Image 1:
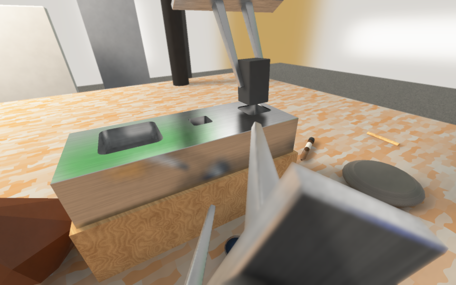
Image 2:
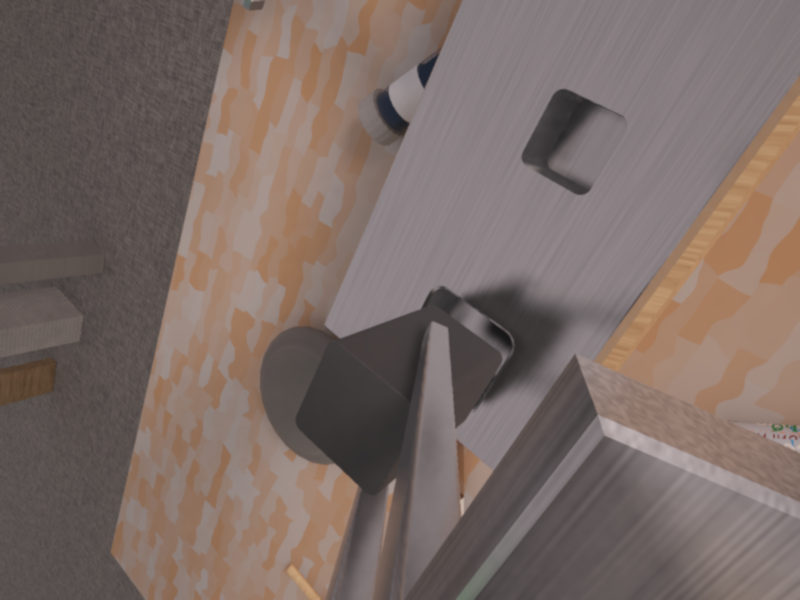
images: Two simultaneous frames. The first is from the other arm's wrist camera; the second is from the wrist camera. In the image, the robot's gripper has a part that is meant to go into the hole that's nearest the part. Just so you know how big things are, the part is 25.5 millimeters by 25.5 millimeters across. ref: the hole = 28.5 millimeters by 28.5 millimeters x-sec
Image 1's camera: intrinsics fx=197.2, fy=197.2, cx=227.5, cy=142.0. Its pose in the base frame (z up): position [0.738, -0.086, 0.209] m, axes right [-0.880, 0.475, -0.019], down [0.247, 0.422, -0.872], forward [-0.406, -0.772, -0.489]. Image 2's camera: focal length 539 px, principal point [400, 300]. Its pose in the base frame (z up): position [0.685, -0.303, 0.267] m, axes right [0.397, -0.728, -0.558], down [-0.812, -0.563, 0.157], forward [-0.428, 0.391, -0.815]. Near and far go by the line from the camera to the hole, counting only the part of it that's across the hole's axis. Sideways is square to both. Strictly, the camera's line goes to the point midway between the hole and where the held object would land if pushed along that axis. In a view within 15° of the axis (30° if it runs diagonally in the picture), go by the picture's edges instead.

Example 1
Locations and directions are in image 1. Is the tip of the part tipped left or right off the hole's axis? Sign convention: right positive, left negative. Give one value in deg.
1.7

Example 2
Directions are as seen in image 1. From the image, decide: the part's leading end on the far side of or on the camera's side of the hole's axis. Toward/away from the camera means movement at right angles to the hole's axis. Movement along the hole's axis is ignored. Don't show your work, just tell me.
Far side

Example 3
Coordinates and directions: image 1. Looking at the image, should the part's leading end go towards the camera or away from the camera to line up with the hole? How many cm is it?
Towards, 0.2 cm

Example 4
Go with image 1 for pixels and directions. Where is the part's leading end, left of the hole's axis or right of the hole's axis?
Left

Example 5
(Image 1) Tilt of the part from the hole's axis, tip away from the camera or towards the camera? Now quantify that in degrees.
Towards, 1.3°
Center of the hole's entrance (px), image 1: [253, 108]
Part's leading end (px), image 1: [252, 101]
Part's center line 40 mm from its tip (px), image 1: [253, 62]
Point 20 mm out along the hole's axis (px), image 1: [254, 91]
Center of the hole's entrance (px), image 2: [453, 350]
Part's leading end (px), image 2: [446, 364]
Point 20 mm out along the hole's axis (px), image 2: [416, 368]
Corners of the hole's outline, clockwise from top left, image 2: [437, 283], [516, 341], [468, 416], [398, 358]
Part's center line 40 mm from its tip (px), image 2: [361, 413]
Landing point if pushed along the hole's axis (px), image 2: [460, 356]
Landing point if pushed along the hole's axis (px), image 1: [252, 108]
